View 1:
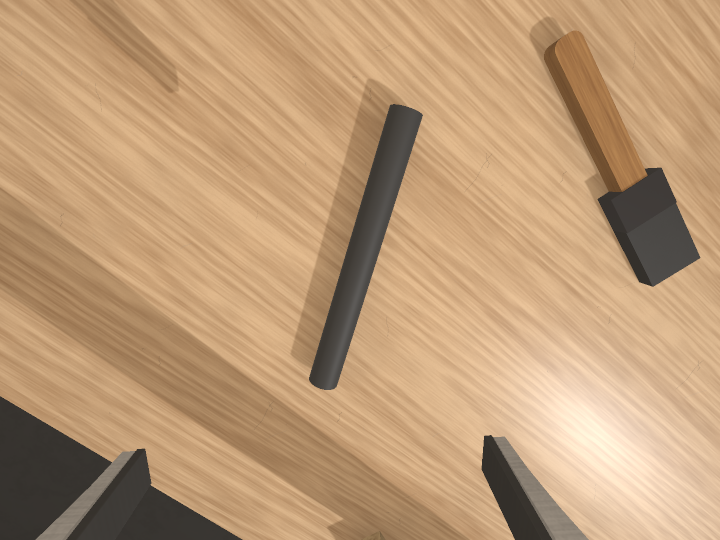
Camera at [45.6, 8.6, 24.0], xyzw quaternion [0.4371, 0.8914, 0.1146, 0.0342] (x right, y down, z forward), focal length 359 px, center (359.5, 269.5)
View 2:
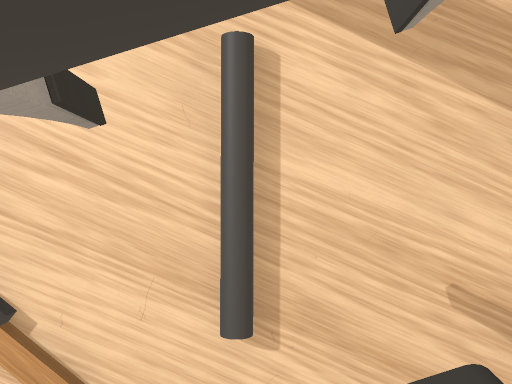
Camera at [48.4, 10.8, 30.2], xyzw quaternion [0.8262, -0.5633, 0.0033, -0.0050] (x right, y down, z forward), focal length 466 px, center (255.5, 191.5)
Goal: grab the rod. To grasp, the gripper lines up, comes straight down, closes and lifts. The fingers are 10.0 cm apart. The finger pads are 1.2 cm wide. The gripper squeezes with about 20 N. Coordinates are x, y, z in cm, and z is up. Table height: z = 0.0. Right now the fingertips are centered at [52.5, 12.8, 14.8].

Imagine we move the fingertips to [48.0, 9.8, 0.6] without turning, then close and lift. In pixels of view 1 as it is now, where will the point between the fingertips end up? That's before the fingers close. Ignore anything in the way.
[337, 225]

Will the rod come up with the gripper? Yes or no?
Yes

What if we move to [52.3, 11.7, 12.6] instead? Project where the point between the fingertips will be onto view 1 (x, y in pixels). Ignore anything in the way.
[300, 393]

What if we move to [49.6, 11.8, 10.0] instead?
[348, 310]
